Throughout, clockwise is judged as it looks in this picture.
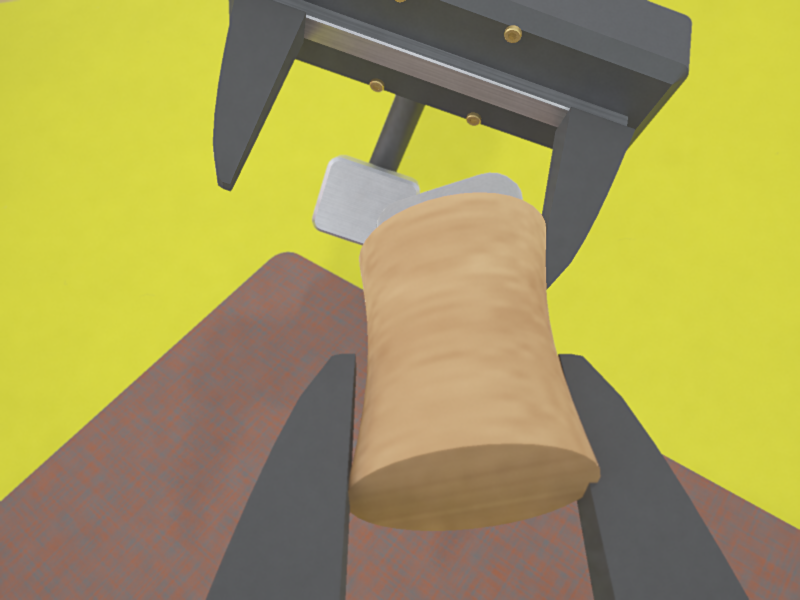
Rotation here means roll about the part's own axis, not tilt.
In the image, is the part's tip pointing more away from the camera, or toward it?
Away
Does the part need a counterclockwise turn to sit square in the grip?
No
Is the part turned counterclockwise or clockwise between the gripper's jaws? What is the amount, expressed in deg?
Counterclockwise, 22°
